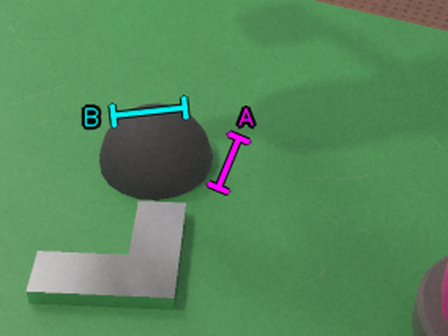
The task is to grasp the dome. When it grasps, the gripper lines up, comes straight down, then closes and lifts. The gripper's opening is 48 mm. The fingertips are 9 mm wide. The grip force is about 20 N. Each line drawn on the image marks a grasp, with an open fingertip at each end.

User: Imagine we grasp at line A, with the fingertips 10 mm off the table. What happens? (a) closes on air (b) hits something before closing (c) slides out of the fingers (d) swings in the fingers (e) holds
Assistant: a
